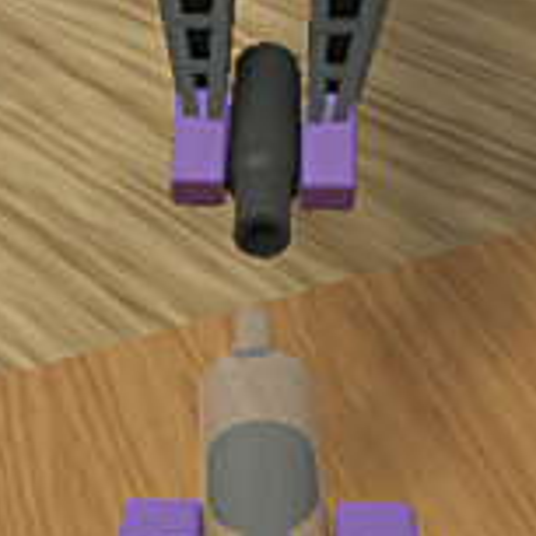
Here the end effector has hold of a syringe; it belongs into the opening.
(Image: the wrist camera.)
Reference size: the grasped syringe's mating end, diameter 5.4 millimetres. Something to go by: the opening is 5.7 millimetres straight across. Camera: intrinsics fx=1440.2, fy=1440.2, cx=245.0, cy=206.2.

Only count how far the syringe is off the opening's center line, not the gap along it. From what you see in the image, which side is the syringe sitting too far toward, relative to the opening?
The left
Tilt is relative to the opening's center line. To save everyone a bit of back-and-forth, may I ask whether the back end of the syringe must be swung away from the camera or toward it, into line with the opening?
Away
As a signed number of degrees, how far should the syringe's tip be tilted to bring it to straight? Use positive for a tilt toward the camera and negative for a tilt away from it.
+3°
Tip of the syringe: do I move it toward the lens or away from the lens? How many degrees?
Toward the lens, 3°
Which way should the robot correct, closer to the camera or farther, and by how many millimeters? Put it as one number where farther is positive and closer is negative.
+9.3 mm
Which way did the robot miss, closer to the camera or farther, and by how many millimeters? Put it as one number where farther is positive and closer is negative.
-9.3 mm
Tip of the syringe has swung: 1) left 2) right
1
